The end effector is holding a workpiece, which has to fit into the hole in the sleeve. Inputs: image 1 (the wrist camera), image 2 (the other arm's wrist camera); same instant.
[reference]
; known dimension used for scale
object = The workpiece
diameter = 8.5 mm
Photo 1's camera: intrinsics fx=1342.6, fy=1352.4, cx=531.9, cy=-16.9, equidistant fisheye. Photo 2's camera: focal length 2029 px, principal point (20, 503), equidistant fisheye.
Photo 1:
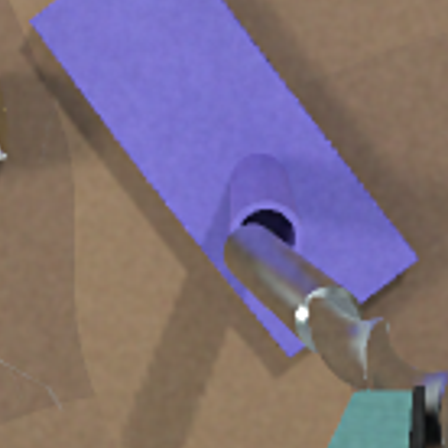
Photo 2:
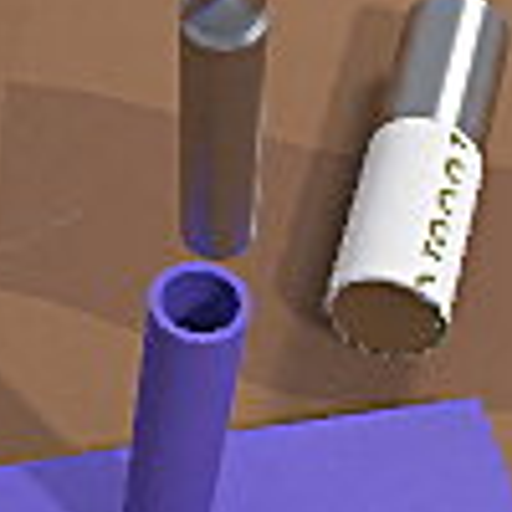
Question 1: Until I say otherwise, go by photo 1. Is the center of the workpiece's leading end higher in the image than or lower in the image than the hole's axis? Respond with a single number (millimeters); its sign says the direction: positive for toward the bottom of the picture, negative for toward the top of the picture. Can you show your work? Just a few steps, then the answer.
Leading end at (249, 251), hole at (266, 237)
Gap along the axis ≈ 9.6 mm
Pushed straight in, it lands at (248, 238)
Its miss has a component of 0.2 px toward the bottom of the picture
Scale that way ≈ 6.33 px/mm
Offset = 0.2 / 6.33 = 0.0 mm
=> 0.0

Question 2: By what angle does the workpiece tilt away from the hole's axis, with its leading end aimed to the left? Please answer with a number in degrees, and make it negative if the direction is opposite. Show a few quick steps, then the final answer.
Leading end at (249, 251)
50 mm back along its center line: (350, 338)
If it were straight, that would be at (256, 343)
The difference has a component of 95.2 px to the right
At about 8.81 px/mm, that's 95.2 / 8.81 = 10.8 mm
Its tail end leans asin(10.8 / 50) = 12° that way, so its leading end points to the left
=> 12
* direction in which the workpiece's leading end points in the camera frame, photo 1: [-0.42, -0.01, 0.91]
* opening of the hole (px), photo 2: (199, 301)
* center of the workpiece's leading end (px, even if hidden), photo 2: (217, 230)
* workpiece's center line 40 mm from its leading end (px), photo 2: (223, 24)
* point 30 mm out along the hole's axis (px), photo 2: (227, 120)
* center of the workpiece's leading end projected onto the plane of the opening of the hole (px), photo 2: (209, 284)

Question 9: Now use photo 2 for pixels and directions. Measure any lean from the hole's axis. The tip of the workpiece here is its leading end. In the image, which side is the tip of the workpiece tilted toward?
Right
